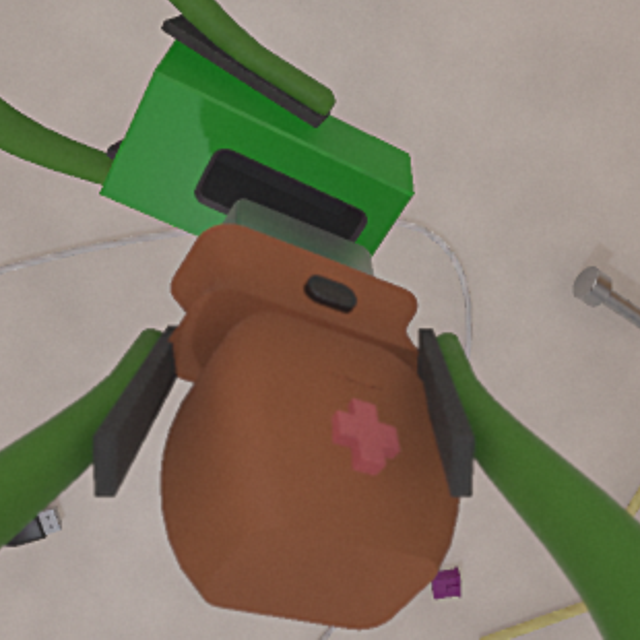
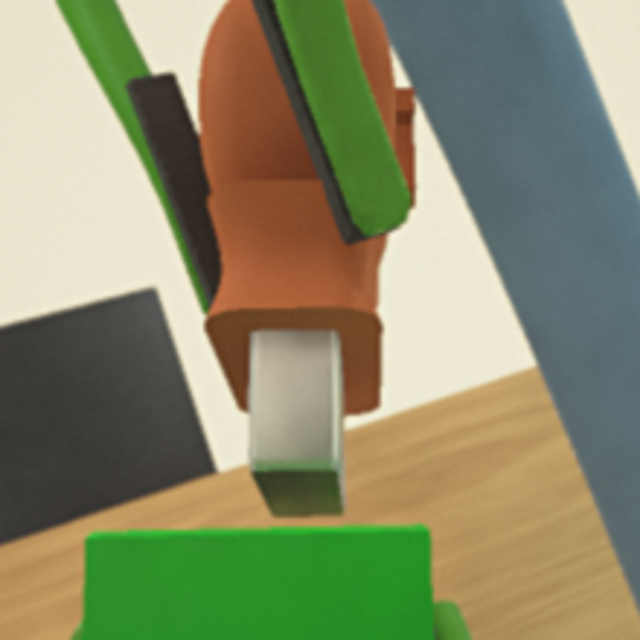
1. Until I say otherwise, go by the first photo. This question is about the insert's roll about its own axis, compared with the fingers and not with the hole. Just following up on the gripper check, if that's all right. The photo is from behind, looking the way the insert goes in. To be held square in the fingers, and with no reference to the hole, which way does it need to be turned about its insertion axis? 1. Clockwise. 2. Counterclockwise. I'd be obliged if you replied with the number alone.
2
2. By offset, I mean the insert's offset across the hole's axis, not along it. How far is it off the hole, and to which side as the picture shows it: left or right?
3 mm to the right
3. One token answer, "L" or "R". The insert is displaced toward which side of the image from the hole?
R
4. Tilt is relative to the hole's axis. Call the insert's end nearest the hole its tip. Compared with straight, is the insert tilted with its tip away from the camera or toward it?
It's tilted with its tip toward the camera.
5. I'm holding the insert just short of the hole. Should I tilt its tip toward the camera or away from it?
Away from the camera.
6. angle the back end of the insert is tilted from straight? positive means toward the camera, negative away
-3°
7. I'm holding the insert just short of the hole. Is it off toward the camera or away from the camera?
It's off away from the camera.
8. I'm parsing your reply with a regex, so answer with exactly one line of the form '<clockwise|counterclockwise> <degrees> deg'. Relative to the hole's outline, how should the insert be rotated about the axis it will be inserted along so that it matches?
counterclockwise 3 deg
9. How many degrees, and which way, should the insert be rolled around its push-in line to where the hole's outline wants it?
3° counterclockwise.
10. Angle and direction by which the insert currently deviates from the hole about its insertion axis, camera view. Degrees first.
3° clockwise
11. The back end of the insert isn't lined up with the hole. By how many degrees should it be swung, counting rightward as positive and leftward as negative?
-8°
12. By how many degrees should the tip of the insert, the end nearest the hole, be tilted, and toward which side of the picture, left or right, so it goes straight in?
8° to the right
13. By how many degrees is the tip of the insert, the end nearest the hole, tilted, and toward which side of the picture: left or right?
8° to the left
